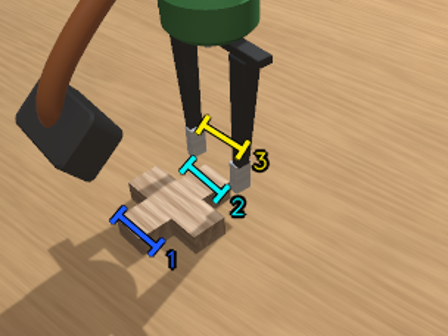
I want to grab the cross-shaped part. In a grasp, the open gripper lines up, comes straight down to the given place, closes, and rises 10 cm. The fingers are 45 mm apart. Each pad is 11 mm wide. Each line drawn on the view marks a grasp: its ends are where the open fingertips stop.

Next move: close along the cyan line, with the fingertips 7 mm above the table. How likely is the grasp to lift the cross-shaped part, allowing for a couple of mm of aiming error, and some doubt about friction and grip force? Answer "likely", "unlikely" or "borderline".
unlikely
